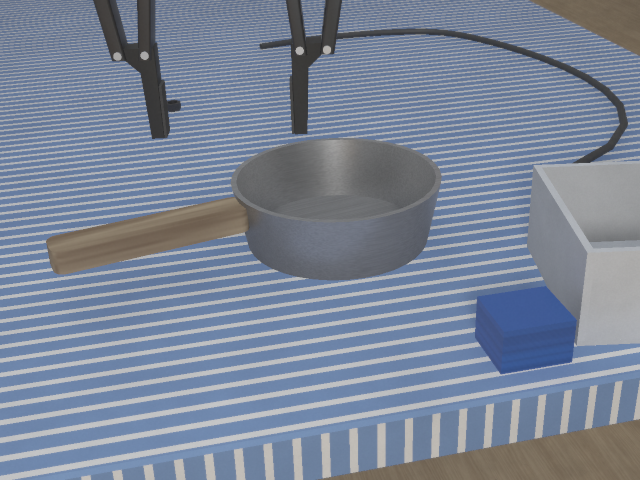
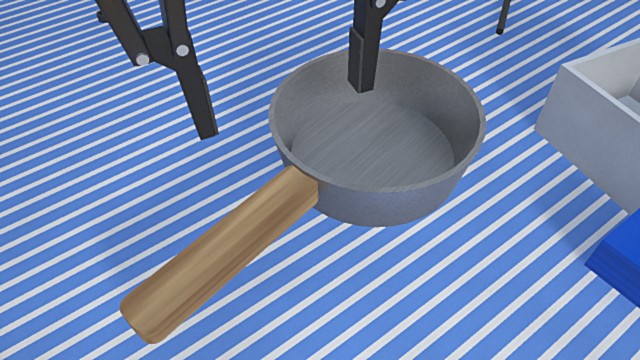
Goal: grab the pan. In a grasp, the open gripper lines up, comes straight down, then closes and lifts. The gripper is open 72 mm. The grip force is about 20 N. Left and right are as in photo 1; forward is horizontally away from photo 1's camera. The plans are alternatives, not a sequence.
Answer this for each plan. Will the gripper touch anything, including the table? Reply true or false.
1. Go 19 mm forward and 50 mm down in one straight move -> false
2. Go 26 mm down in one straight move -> false
